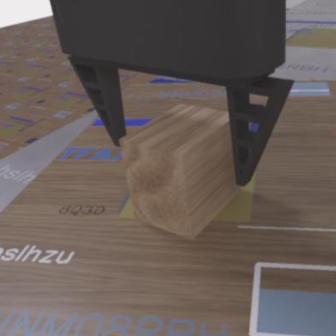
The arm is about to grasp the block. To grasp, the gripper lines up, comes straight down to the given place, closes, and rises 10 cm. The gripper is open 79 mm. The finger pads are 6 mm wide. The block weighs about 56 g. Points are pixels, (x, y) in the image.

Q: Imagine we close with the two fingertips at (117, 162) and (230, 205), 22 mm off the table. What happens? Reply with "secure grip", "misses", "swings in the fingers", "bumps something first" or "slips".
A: secure grip
